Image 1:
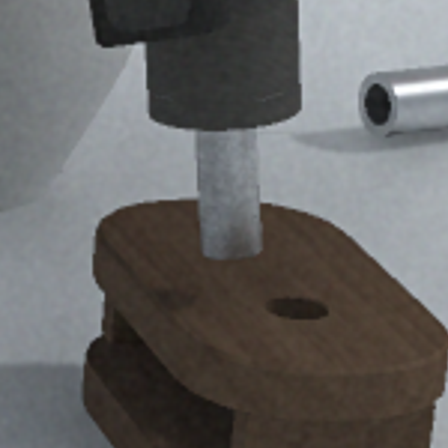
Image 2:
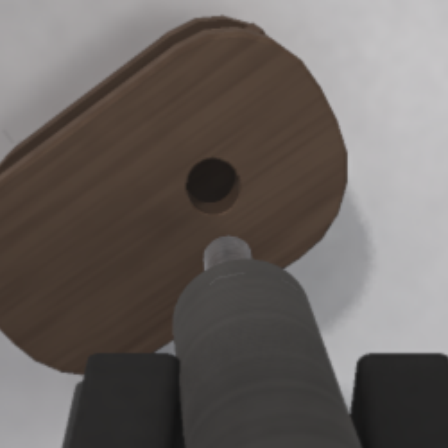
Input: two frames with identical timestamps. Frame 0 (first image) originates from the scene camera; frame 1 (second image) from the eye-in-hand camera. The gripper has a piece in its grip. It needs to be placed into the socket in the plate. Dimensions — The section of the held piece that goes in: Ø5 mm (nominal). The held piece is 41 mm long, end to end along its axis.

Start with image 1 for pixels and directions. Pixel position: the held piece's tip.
(231, 251)

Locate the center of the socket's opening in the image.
(296, 307)

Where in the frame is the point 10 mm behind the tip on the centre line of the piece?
(226, 134)

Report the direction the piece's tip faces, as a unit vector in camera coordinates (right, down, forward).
[0.03, 0.93, 0.36]

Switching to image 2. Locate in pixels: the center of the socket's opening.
(213, 187)

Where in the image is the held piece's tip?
(227, 258)

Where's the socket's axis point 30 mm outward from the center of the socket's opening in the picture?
(254, 307)

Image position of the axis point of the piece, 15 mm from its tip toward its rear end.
(246, 341)

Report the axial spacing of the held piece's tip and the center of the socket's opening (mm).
4 mm

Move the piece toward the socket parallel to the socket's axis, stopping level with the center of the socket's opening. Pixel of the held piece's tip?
(223, 244)

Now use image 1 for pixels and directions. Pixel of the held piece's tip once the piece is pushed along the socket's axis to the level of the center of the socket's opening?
(226, 299)

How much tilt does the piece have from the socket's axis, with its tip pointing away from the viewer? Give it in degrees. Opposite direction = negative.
-1

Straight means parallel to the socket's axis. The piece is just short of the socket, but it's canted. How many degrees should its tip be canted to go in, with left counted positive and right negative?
+8°

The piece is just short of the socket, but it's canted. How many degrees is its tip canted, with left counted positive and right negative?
-8°

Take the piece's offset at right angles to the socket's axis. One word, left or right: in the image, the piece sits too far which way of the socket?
left

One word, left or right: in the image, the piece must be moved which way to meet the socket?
right
